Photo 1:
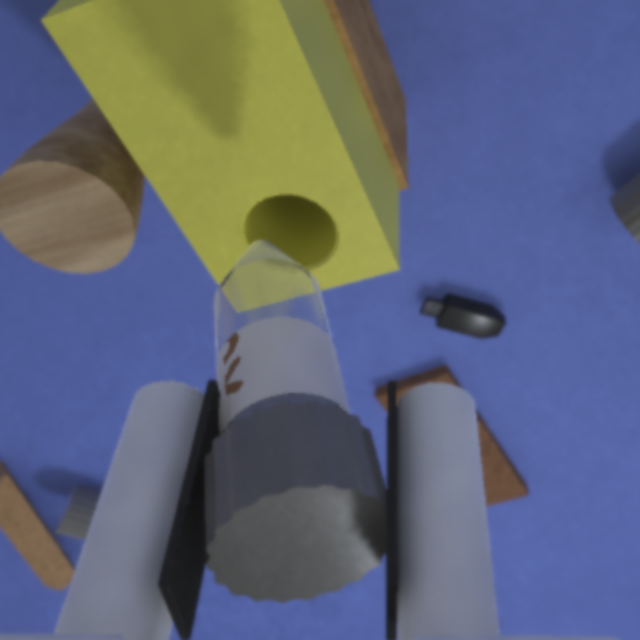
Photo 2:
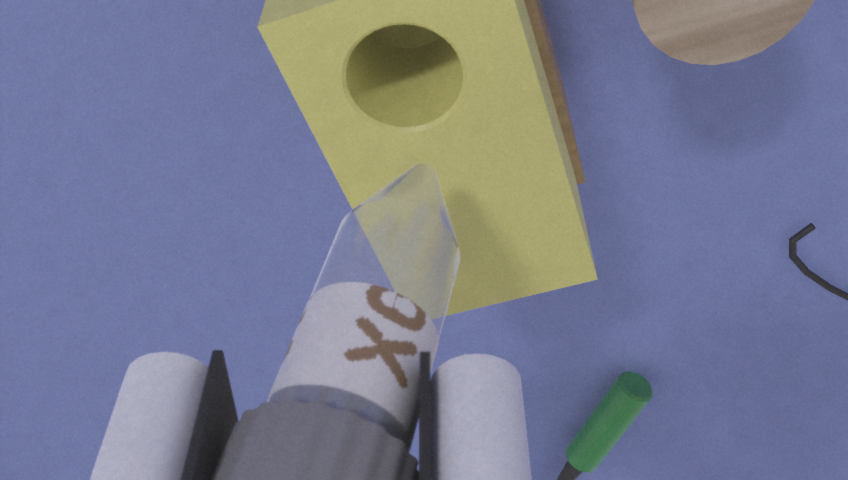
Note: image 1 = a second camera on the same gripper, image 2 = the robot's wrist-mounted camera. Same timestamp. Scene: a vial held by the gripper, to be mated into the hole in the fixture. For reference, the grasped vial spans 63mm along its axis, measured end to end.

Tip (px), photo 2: (423, 175)

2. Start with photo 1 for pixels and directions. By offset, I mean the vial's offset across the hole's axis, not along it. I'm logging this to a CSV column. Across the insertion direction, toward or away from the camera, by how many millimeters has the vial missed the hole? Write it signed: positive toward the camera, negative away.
7

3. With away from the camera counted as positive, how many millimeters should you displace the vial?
7 mm
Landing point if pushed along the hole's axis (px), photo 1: (271, 203)
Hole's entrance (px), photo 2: (404, 80)
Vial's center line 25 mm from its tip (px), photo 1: (273, 338)

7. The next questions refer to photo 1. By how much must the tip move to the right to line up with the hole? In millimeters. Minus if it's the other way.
5

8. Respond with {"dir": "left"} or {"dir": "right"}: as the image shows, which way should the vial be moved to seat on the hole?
{"dir": "right"}

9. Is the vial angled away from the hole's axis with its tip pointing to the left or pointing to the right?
Left

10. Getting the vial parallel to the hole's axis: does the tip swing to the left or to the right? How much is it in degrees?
Right, 11 degrees

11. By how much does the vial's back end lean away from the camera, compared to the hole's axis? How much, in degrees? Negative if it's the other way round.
-7
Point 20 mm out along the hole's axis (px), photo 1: (278, 300)
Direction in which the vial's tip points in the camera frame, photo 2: [0.22, -0.70, 0.68]
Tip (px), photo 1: (261, 250)
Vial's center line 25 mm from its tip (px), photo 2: (382, 295)
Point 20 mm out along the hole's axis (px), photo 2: (401, 152)
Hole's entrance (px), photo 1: (290, 234)
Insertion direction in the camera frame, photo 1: [0.00, -0.66, 0.75]
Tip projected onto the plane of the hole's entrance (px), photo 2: (423, 121)
